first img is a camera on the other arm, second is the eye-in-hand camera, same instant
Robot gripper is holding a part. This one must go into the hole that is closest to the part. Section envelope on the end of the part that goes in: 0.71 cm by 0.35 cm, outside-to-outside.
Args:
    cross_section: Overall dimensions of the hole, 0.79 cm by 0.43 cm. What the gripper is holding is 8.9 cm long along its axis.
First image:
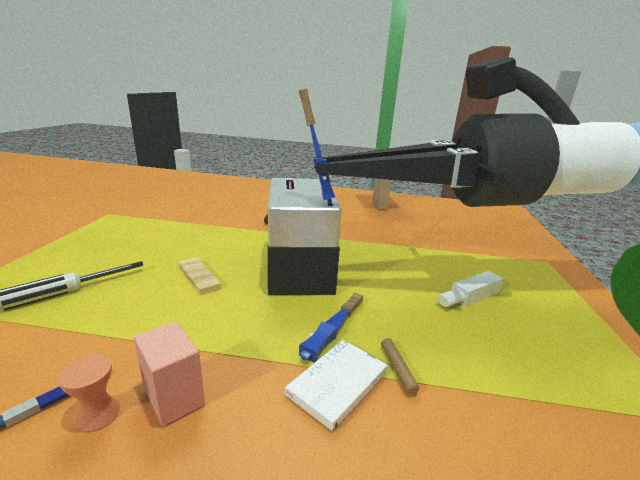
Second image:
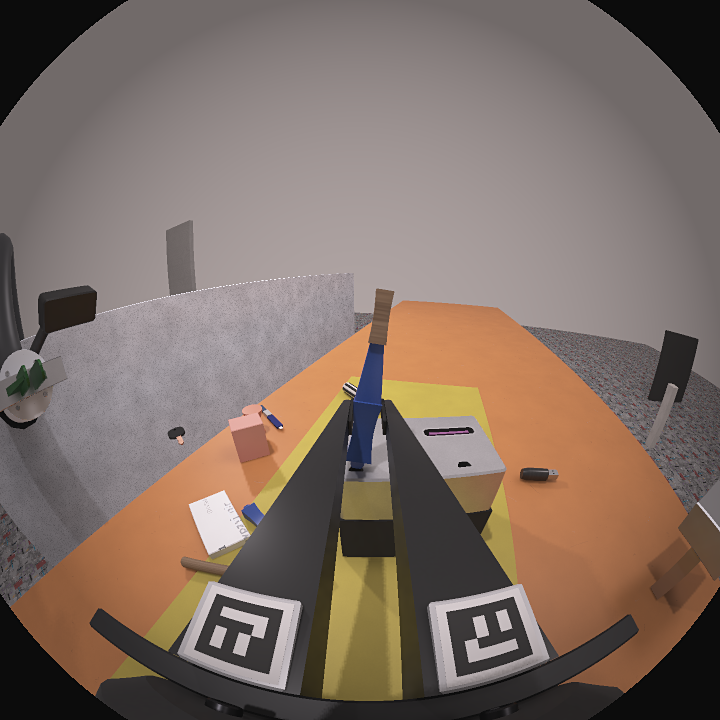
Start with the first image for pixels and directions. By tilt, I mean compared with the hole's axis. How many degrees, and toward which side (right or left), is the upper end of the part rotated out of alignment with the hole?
17.1° to the left

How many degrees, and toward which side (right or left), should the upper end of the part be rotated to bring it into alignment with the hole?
17.1° to the right

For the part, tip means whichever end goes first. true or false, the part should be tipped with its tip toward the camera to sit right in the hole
false

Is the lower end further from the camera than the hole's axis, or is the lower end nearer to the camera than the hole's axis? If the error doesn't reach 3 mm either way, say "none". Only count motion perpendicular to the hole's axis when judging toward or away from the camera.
none

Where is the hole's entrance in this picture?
[330, 204]

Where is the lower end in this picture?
[330, 203]

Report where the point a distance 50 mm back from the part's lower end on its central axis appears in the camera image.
[315, 142]

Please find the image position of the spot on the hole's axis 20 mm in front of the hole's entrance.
[331, 180]

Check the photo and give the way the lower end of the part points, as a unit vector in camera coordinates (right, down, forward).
[0.24, 0.93, 0.28]

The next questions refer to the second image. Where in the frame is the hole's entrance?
[356, 468]

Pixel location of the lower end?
[356, 467]

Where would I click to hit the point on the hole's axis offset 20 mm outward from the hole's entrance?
[355, 437]

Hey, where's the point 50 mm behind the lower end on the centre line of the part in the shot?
[372, 371]

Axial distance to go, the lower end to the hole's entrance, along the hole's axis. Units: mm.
1 mm

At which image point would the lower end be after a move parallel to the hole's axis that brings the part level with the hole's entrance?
[356, 468]

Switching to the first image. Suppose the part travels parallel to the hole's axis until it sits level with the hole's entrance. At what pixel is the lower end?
[330, 204]

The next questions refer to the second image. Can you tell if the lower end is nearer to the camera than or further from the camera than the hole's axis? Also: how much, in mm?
0 mm

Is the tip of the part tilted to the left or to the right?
The tip is tilted to the left.
